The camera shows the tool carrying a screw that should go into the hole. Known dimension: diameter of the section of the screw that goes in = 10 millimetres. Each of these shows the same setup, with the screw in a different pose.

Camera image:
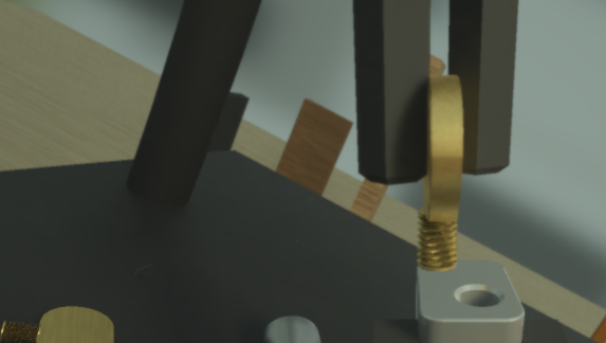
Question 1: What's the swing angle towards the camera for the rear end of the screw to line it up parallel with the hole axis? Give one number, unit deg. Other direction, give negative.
5.7

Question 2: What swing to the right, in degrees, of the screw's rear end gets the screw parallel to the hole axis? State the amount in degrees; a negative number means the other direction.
1.0
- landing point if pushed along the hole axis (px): [435, 301]

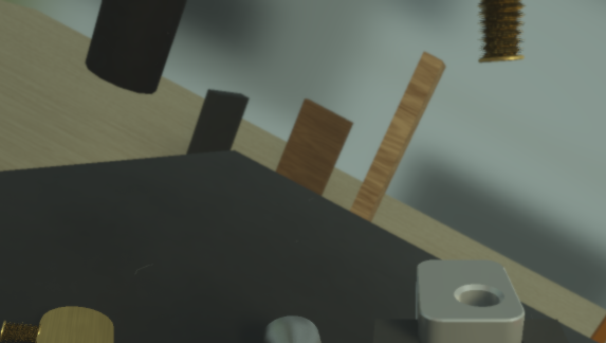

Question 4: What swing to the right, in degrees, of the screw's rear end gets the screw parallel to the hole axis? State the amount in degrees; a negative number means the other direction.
4.3
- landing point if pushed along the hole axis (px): [484, 301]

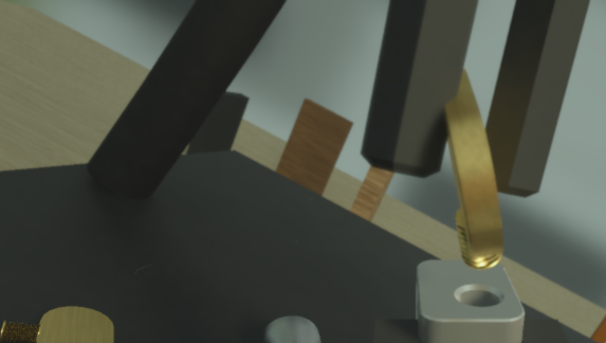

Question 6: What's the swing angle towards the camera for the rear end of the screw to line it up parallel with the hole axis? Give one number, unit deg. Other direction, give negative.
-24.1

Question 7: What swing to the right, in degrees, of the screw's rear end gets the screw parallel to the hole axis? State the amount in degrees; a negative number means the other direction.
8.7
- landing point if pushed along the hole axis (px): [479, 298]

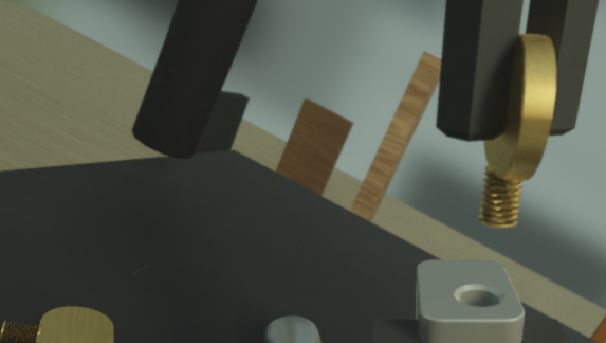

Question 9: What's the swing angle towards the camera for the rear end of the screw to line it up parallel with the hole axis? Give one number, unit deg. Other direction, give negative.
0.7

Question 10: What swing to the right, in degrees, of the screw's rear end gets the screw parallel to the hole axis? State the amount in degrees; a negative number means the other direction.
-3.3
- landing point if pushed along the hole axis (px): [492, 287]

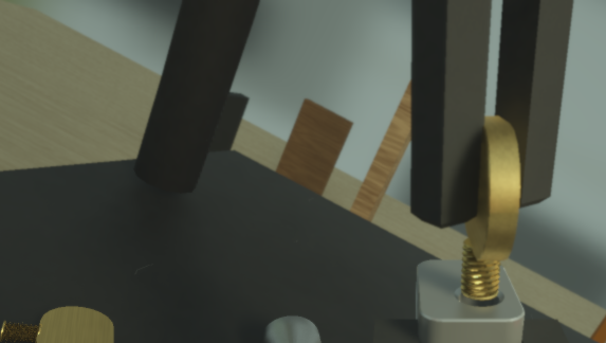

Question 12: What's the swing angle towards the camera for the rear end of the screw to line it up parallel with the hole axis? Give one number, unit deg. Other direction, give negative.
0.0

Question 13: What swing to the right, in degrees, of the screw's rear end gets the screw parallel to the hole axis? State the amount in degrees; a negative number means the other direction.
0.0
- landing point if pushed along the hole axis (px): [479, 295]

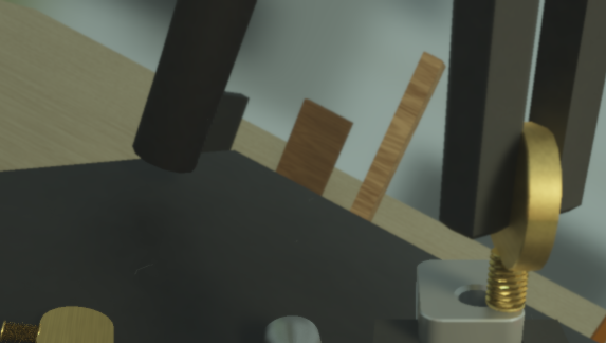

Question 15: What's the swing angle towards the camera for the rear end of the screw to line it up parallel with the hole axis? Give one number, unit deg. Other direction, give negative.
1.8

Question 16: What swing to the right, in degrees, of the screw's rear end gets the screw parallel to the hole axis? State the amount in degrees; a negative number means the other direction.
-1.3
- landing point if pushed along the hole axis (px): [504, 305]

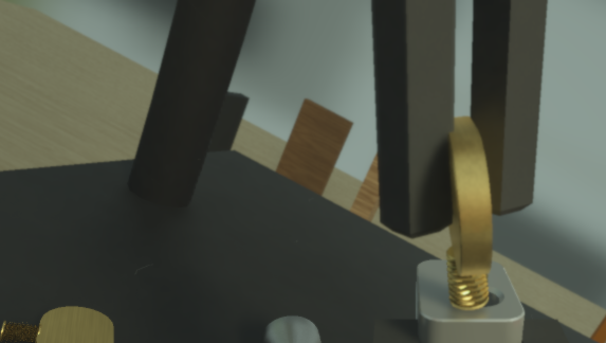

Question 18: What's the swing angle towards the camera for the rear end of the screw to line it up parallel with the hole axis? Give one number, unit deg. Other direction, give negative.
-5.2

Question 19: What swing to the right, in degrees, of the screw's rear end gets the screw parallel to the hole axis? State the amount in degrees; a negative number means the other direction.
5.4
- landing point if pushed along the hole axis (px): [468, 304]
